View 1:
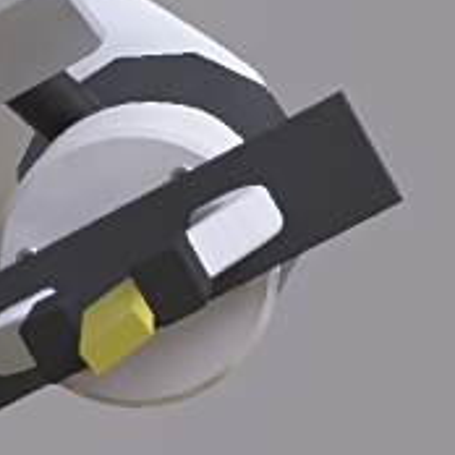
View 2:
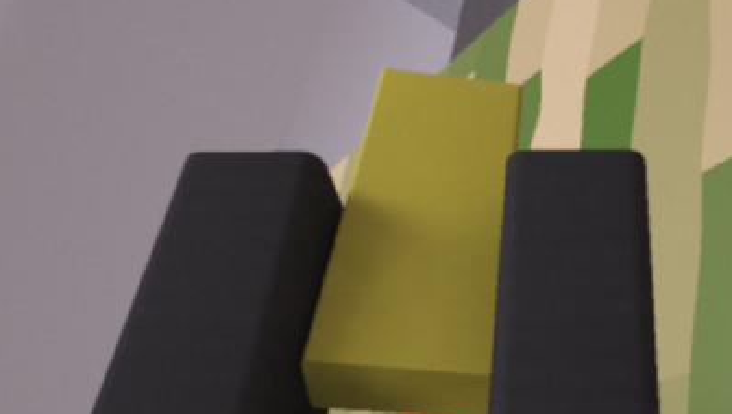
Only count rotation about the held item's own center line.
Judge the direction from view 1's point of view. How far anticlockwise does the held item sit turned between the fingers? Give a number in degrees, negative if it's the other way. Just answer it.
9
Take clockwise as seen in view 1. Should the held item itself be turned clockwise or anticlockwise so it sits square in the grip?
clockwise
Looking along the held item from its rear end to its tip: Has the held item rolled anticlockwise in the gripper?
no
